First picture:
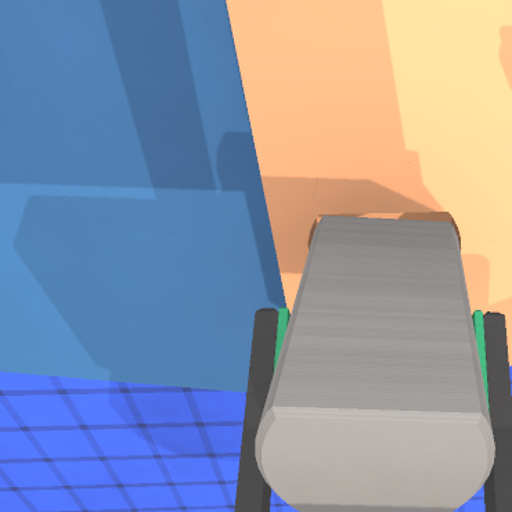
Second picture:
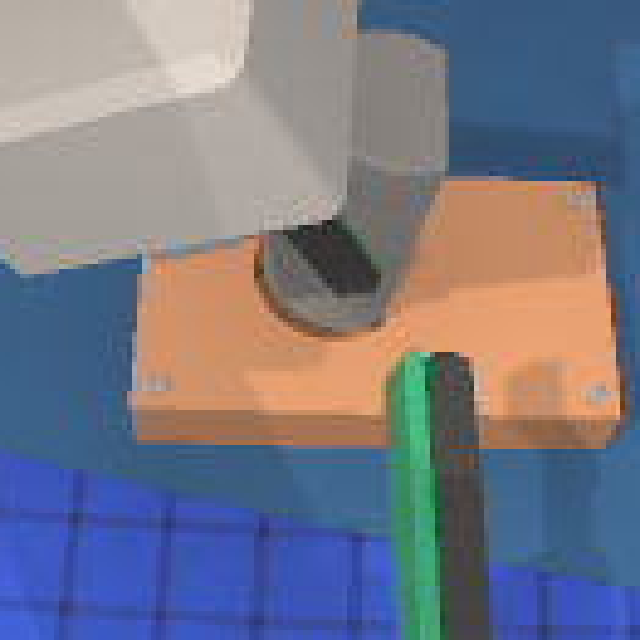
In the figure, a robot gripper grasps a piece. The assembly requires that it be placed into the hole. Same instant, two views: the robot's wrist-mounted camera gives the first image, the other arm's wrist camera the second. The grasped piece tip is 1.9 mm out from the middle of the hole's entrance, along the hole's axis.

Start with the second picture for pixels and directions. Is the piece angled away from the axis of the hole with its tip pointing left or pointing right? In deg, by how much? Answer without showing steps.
8° left

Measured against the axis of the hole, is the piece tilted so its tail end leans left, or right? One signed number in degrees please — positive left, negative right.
-8

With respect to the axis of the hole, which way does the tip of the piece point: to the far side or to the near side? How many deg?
3° to the near side

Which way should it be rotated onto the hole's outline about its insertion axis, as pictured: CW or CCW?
CCW

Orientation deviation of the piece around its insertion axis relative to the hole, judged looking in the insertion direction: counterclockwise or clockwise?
clockwise

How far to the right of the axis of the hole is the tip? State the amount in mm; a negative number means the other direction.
0

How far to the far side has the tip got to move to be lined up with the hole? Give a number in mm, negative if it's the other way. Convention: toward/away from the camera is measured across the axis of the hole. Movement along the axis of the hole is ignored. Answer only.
0
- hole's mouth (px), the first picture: [385, 250]
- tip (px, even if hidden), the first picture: [385, 254]
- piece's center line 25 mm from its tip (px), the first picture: [382, 317]
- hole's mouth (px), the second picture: [334, 267]
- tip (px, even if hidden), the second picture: [336, 264]
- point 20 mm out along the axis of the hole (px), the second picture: [339, 221]
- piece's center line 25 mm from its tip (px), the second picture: [359, 202]
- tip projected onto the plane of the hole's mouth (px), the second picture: [336, 268]
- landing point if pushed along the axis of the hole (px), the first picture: [385, 249]
